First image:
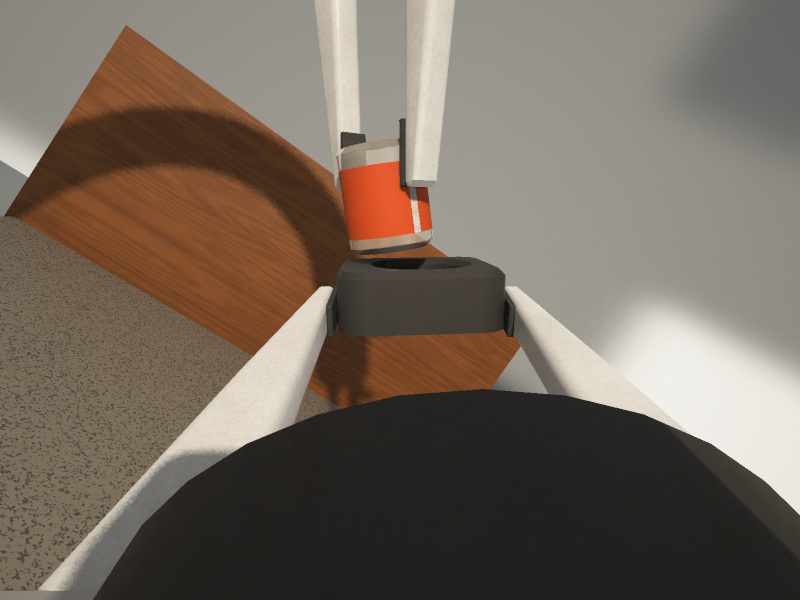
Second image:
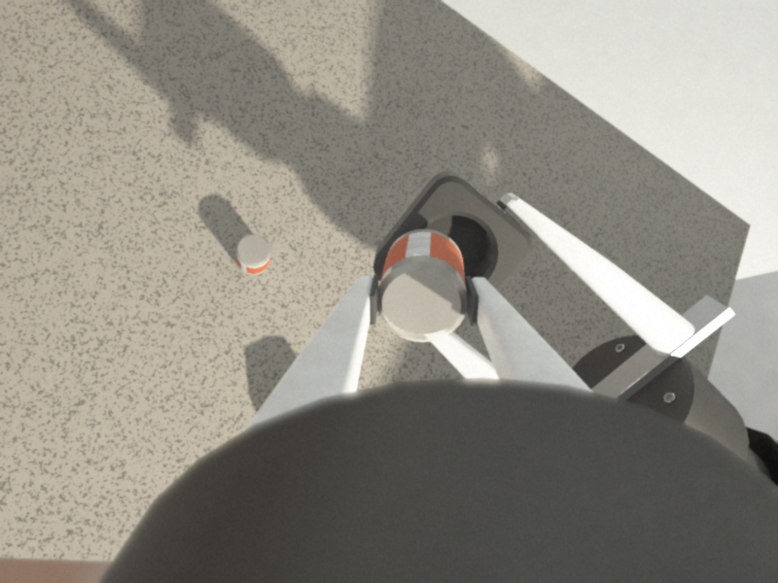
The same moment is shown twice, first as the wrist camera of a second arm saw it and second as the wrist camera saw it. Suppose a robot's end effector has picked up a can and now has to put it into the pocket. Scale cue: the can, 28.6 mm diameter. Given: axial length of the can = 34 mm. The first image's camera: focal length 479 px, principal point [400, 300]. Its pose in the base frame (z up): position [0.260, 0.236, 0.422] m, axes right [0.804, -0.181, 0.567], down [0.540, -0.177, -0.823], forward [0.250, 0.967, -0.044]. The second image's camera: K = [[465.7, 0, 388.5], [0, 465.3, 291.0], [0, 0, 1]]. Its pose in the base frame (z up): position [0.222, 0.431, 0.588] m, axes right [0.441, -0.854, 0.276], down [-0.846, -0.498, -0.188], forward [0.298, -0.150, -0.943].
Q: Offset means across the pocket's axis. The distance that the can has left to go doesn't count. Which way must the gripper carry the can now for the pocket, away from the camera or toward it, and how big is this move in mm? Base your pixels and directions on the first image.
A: Toward the camera, 7.0 mm.

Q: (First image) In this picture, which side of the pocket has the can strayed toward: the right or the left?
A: It has strayed toward the left.

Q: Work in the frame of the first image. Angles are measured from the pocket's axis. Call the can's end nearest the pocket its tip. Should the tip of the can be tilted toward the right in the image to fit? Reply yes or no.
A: no

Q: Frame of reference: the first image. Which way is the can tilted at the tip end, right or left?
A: Right

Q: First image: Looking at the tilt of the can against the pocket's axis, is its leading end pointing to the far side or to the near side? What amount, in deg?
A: 1.6 degrees to the far side
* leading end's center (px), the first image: [392, 248]
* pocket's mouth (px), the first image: [420, 263]
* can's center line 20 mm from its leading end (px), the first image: [384, 189]
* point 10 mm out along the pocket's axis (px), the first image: [420, 233]
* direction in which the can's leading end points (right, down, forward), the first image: [0.13, 0.97, 0.21]
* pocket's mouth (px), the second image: [453, 255]
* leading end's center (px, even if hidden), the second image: [424, 263]
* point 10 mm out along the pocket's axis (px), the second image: [456, 262]
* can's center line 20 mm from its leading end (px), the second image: [422, 286]
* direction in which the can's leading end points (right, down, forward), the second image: [0.10, -0.44, 0.89]
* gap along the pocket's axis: 4.5 mm
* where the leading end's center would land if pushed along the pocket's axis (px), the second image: [423, 260]
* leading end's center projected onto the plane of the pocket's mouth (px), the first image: [392, 261]

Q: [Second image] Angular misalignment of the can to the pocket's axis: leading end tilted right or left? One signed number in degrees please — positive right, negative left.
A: 5.1
